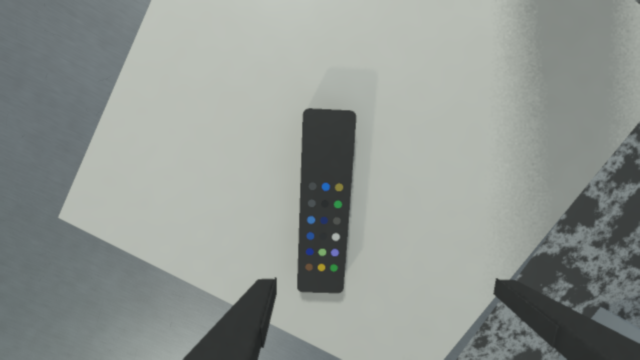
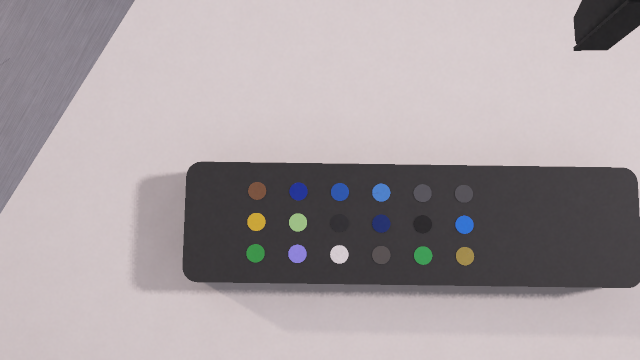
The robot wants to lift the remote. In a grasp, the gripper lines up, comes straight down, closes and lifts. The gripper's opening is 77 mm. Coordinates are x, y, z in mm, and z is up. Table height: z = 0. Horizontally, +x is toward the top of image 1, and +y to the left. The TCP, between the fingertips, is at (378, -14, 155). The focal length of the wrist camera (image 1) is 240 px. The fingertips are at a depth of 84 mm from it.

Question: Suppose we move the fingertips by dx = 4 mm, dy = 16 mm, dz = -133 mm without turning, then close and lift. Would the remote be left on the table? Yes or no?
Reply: Yes
